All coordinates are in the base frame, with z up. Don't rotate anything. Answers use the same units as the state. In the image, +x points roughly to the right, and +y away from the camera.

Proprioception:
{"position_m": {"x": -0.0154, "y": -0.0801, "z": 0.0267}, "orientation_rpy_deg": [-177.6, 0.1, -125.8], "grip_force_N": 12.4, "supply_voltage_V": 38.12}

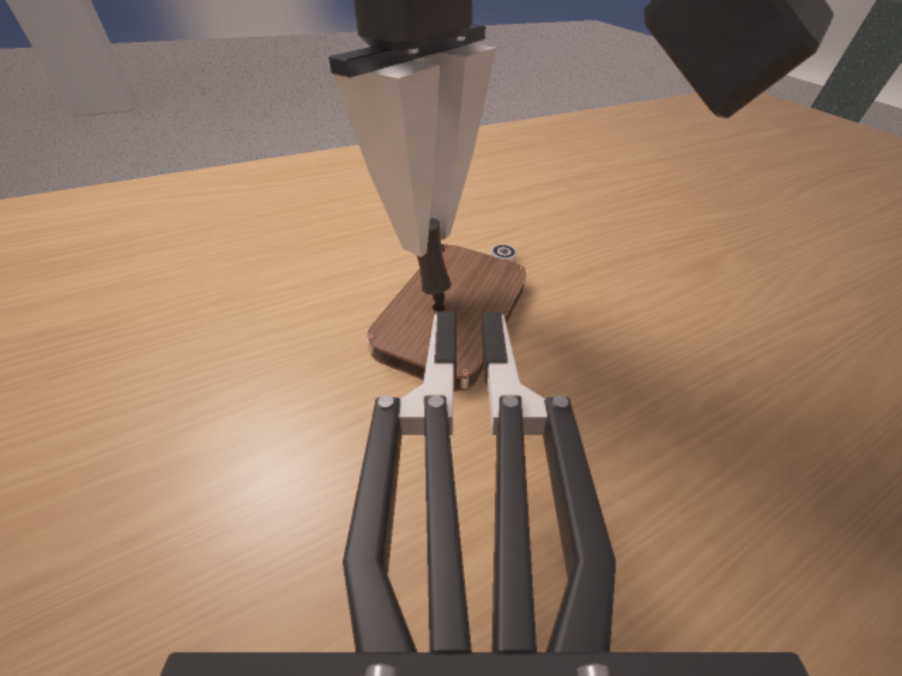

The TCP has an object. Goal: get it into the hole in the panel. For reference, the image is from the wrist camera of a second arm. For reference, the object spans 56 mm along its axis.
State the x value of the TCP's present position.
-0.0154 m
